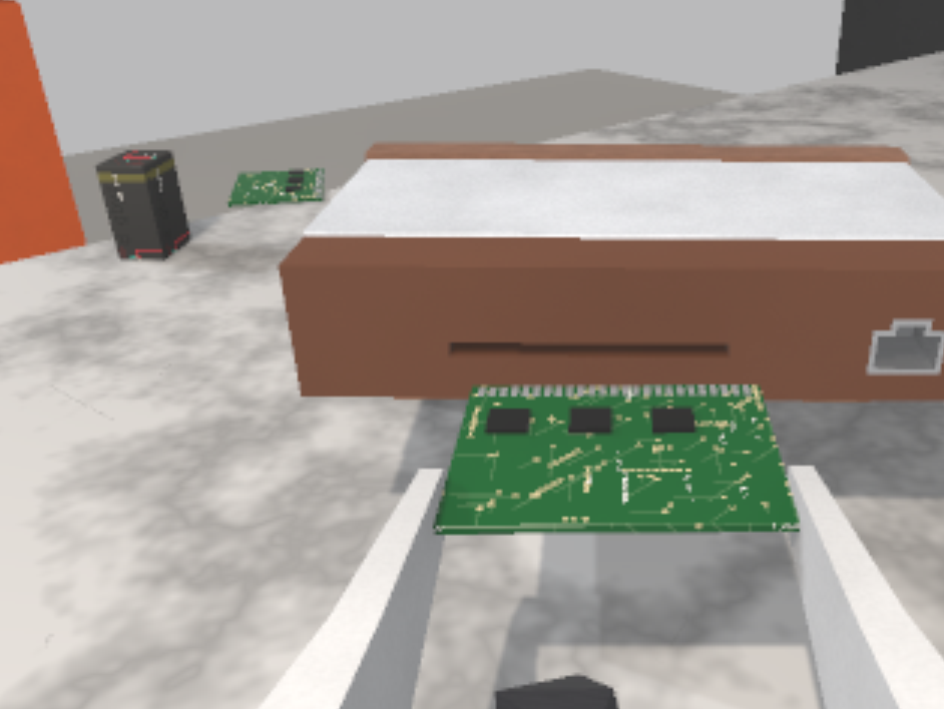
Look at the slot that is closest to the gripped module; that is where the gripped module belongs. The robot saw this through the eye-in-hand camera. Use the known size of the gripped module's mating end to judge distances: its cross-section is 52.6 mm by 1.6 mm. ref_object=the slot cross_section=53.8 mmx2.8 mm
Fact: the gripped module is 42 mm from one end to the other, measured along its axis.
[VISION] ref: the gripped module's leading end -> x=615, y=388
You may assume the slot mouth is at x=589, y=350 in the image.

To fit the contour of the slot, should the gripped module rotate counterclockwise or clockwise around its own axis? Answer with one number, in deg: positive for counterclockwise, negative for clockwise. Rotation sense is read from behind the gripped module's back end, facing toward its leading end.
-1.0
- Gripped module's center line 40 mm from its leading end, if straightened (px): x=616, y=520
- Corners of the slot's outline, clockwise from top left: x=449, y=342, x=729, y=344, x=728, y=357, x=450, y=355
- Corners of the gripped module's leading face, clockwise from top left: x=475, y=386, x=755, y=383, x=754, y=391, x=476, y=393
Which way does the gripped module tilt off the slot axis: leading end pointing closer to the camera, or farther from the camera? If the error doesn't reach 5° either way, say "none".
none
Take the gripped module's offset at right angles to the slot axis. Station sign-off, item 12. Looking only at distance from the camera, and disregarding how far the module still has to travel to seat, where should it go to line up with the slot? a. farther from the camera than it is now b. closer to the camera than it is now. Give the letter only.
b
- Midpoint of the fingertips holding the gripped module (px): x=616, y=487
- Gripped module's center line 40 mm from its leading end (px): x=616, y=520
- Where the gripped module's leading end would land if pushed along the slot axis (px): x=615, y=363
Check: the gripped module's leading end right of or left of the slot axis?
Right
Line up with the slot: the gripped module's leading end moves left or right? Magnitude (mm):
Left, 5.0 mm
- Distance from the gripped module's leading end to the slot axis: 5.7 mm
